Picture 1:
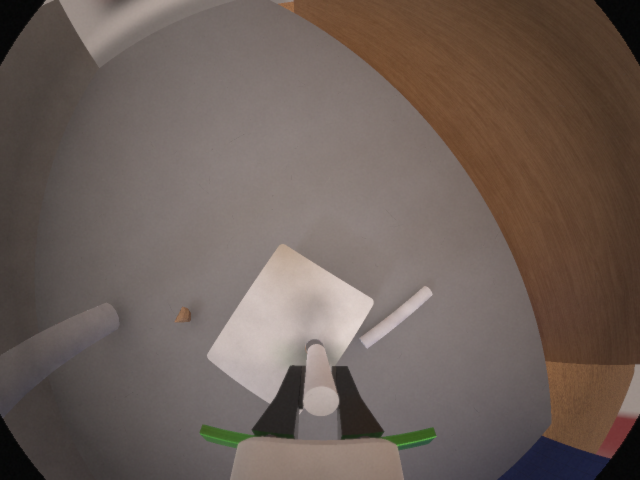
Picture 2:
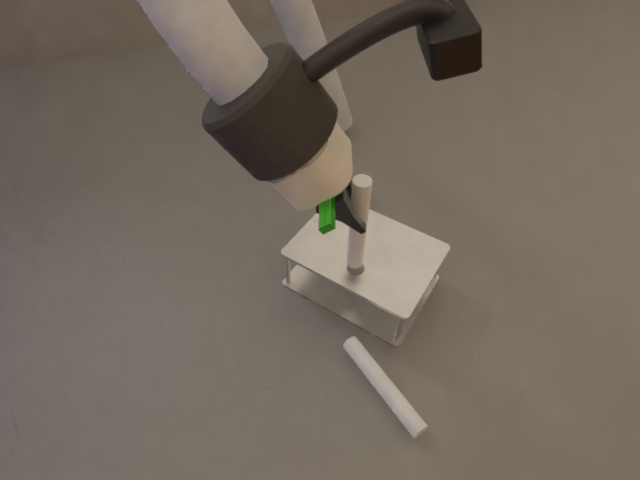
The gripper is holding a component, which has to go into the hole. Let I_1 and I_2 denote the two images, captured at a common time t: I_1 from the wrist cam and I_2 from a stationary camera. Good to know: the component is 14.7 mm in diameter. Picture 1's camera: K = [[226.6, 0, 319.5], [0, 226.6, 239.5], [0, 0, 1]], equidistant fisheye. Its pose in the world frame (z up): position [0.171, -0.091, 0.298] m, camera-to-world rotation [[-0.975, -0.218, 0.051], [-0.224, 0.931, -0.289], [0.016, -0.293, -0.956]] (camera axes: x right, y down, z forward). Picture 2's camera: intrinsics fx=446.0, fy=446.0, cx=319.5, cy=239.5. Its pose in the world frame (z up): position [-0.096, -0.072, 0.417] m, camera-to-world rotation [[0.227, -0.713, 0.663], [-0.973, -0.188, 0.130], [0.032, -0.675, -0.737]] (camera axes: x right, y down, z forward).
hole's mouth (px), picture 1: (314, 347)
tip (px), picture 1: (316, 352)
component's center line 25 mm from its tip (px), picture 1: (317, 360)
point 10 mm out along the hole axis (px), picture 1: (314, 350)
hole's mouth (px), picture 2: (355, 268)
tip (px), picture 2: (354, 261)
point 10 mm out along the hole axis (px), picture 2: (356, 261)
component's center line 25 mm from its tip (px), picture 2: (356, 243)
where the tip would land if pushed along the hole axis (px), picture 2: (353, 269)
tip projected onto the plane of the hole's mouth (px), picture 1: (316, 350)
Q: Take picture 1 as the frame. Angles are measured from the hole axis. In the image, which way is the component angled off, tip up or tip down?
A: Tip up
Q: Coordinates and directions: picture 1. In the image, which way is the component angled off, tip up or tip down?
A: Tip up
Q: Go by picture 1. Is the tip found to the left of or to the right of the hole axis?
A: right
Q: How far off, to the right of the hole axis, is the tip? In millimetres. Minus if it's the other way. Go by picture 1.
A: 1.6
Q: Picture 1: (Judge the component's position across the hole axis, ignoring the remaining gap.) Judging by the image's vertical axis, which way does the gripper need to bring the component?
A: Up
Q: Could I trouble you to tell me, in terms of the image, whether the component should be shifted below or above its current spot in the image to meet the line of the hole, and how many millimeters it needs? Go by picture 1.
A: Above, 1.9 mm
